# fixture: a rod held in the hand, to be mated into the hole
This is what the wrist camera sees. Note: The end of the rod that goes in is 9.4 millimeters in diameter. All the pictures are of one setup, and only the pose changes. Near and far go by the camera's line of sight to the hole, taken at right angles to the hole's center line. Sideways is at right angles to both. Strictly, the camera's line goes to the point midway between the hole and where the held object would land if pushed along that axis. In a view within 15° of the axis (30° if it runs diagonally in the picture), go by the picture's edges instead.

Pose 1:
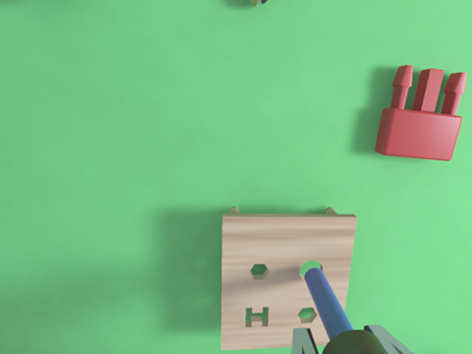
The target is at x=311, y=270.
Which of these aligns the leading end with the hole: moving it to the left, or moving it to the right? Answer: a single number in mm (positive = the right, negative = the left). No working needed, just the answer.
0
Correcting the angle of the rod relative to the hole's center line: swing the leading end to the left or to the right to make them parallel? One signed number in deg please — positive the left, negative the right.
0
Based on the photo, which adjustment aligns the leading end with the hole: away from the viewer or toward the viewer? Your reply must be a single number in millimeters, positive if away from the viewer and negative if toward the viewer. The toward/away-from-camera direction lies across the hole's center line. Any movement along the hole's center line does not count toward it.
0

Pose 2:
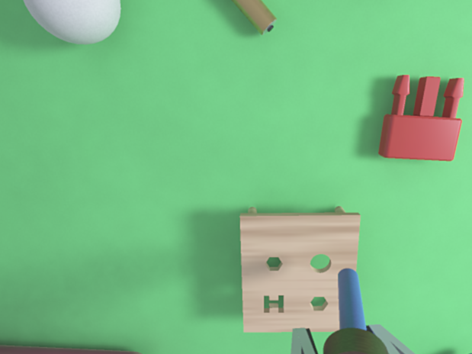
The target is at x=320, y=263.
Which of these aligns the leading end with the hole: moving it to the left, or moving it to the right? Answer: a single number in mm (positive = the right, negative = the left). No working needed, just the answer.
-10
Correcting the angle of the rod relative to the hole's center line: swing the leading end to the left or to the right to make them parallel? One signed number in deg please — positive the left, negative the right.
+11
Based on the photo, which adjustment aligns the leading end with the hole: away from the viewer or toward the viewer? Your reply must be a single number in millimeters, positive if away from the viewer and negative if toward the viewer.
+2

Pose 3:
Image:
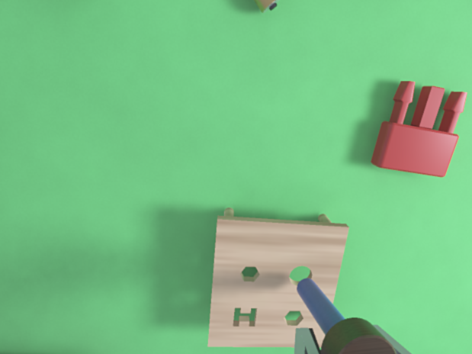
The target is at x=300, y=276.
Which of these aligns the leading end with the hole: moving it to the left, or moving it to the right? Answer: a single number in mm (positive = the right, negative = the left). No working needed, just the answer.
0
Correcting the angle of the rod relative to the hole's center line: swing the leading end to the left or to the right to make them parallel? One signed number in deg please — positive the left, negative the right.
-8
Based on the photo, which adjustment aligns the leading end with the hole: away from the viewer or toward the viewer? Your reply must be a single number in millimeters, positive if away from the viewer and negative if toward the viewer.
-1

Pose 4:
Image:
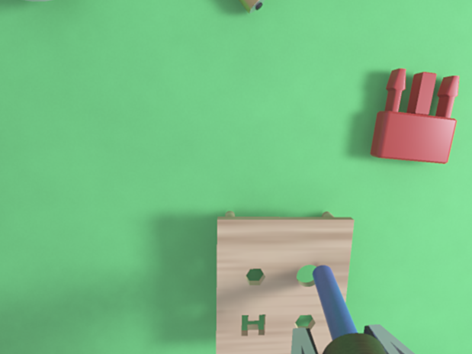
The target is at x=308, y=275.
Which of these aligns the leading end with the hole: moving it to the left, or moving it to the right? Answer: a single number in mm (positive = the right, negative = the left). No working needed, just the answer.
-6
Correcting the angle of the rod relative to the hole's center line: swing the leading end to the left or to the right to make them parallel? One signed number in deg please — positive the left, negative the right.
+7

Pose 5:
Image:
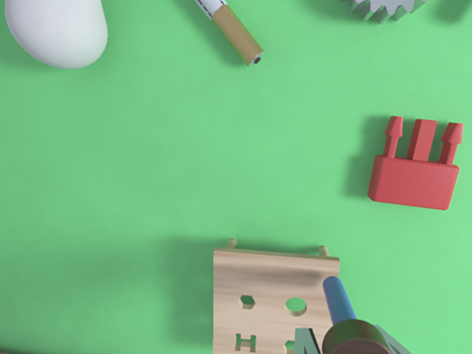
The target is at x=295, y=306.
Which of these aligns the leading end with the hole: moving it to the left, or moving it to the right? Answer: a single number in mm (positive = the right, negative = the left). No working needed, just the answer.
-19
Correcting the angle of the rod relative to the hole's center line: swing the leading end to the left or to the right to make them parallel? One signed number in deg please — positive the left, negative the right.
-1
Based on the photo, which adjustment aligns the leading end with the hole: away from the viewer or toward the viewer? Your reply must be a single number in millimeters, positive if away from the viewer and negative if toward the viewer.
+15

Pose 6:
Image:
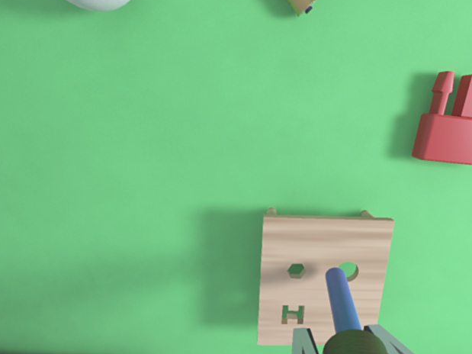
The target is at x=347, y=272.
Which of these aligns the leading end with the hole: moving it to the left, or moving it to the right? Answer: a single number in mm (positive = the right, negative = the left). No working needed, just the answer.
+6
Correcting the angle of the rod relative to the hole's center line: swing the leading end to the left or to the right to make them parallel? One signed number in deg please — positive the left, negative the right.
+7
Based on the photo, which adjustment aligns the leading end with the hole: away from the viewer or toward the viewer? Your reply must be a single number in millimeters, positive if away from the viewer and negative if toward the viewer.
+6

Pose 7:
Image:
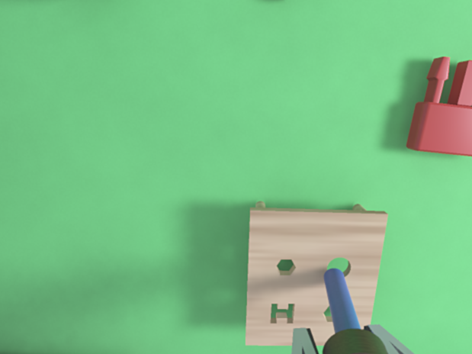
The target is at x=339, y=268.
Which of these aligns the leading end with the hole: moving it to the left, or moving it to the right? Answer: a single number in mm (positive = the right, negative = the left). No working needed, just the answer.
+4
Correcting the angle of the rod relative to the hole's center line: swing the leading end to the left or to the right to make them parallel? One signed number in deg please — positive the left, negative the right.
+6
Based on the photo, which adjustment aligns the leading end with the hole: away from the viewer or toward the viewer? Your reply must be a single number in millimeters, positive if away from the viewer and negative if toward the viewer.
-2

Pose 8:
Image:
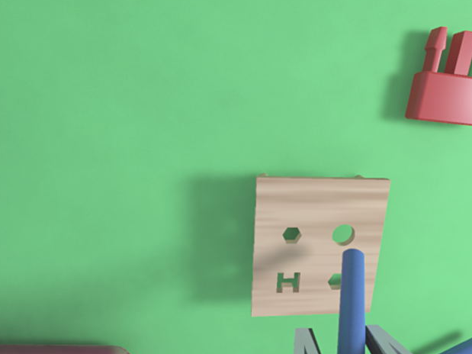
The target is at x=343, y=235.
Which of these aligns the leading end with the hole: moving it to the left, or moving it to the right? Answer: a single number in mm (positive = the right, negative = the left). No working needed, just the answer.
+2
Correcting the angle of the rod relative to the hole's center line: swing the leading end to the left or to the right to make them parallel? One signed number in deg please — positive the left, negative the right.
+33
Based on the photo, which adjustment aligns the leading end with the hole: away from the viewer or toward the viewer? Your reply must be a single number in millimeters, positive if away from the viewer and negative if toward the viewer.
-2
